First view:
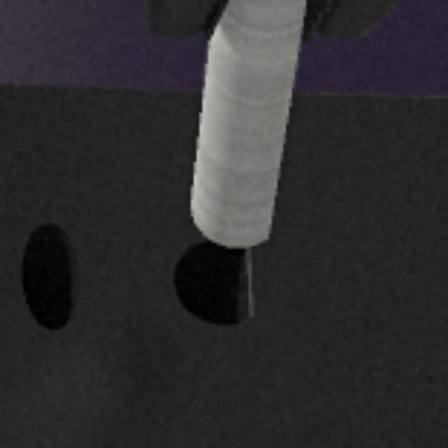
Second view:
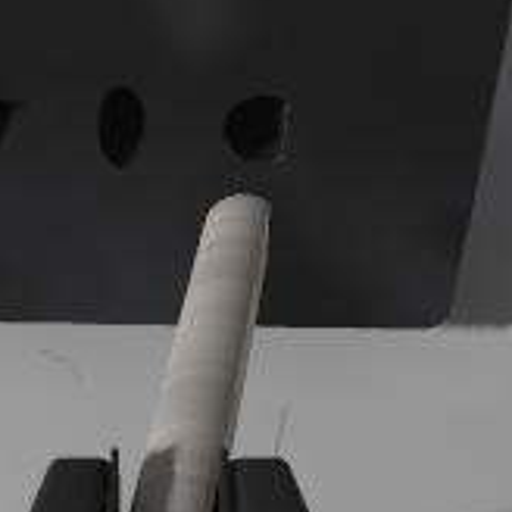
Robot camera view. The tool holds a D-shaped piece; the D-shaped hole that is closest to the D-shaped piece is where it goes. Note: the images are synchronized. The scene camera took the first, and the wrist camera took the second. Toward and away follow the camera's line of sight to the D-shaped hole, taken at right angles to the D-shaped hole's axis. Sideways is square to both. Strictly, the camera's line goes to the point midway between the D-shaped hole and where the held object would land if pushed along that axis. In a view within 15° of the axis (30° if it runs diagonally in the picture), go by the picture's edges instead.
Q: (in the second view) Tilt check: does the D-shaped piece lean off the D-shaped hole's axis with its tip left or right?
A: Right
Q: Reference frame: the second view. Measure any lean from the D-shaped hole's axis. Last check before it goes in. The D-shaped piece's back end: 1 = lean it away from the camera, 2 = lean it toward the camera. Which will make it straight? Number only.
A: 1
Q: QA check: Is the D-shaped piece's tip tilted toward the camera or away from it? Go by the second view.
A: The tip is tilted 3° away from the camera.
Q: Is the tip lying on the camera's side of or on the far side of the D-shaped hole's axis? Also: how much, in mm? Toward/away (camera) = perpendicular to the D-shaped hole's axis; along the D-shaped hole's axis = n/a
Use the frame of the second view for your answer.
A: Far side, 0.6 mm
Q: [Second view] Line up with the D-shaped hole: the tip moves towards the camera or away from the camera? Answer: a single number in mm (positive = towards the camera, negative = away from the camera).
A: +0.6
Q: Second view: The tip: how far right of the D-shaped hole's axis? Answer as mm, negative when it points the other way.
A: -3.6
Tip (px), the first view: (238, 206)
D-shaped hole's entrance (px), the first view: (221, 281)
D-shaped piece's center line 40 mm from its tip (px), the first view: (262, 38)
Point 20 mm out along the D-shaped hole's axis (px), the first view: (261, 211)
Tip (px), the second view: (245, 228)
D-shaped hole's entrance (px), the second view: (262, 130)
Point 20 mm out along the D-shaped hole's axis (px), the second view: (271, 207)
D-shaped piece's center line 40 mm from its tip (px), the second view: (201, 434)
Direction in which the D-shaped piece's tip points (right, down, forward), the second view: [0.16, -0.57, 0.81]
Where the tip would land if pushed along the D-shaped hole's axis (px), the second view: (237, 136)
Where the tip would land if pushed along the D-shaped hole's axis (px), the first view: (193, 288)
